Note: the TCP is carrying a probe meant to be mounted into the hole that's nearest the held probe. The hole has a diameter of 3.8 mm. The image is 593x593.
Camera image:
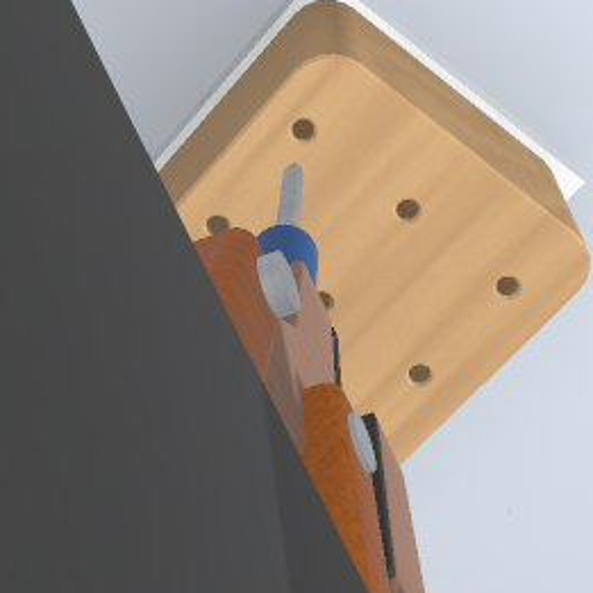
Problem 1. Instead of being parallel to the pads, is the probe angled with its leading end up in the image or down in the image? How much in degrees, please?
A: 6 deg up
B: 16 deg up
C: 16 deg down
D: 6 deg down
D
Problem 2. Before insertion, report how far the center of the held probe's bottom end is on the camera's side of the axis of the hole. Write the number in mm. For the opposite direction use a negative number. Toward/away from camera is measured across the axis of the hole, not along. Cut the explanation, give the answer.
+1
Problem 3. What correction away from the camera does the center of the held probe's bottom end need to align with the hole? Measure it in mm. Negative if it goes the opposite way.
+1
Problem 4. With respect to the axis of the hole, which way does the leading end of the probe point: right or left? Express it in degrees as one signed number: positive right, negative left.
+2
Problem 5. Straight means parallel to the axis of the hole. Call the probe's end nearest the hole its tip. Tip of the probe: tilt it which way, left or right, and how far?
2° to the left
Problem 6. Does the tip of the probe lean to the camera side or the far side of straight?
It leans to the far side, by 4°.
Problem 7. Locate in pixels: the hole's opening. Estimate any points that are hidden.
[302, 131]
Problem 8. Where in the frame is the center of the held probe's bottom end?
[294, 163]
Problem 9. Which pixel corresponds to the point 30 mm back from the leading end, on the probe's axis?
[285, 243]
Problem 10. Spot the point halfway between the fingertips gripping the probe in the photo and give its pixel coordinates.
[257, 407]
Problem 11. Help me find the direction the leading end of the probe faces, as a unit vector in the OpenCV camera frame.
[0.05, -0.26, 0.96]
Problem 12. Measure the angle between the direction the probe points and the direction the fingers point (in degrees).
6 deg
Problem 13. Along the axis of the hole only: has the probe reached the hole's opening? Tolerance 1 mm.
no
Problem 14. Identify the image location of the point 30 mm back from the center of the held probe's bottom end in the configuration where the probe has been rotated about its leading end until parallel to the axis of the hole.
[293, 257]
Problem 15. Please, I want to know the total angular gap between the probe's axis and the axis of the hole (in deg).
4 deg
